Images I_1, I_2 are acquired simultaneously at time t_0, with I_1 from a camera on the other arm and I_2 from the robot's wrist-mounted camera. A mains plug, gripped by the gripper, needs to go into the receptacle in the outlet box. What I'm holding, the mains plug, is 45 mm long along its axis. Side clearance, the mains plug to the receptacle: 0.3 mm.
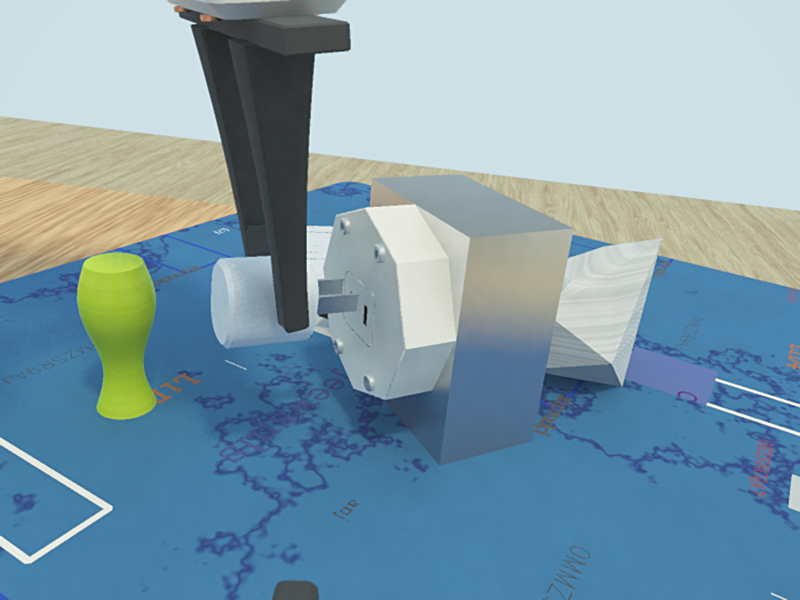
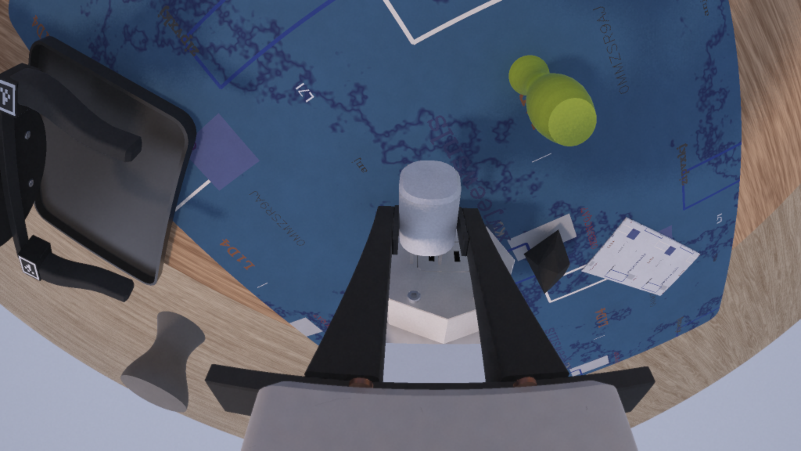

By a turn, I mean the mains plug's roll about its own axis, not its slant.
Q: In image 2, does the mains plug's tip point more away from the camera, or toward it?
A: away
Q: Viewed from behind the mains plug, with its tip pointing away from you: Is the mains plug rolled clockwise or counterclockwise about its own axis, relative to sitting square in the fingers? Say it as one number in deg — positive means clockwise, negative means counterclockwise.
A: 2
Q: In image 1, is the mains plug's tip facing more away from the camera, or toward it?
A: away
